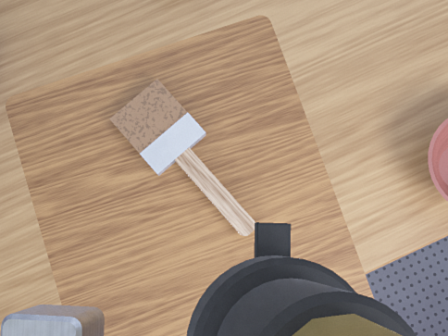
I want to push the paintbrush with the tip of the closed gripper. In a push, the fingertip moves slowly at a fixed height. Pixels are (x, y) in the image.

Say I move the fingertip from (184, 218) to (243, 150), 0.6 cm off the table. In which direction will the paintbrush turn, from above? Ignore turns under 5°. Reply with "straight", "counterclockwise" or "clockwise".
counterclockwise
